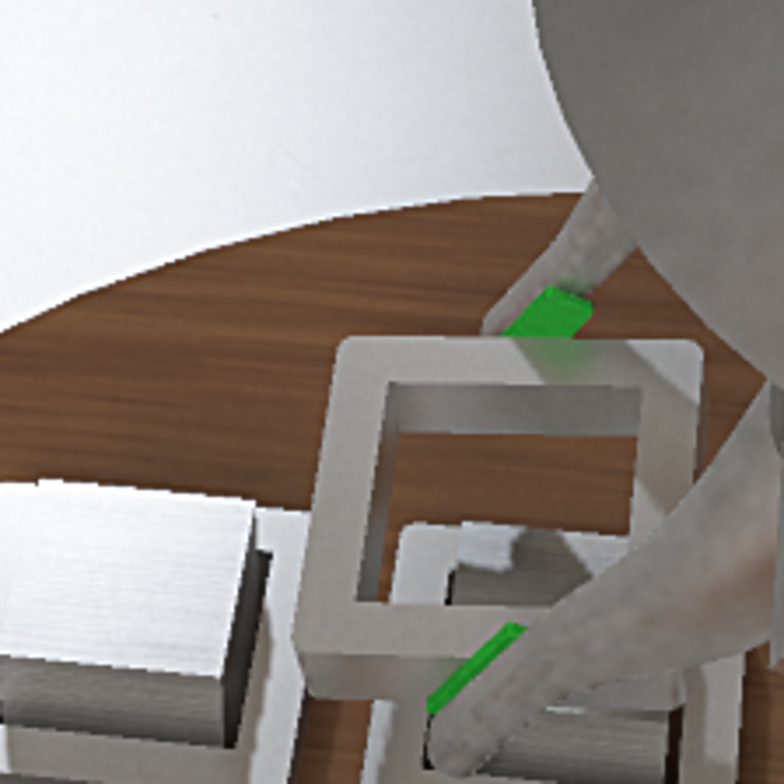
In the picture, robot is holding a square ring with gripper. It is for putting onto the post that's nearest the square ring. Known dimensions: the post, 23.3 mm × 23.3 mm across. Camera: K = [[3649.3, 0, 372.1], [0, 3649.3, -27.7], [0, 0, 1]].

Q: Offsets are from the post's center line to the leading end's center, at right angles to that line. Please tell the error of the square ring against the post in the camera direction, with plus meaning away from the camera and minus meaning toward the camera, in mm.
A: +0.9 mm

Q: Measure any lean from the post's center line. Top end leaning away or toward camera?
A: toward

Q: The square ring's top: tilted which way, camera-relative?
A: Toward the camera.

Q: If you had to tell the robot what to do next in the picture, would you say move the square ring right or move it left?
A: I'd say move it right.

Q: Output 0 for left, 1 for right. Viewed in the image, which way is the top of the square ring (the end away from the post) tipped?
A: 0

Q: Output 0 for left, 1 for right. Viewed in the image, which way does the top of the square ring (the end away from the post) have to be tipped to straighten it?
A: 1

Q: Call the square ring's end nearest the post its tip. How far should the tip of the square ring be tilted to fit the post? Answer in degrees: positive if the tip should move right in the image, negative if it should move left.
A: -8°
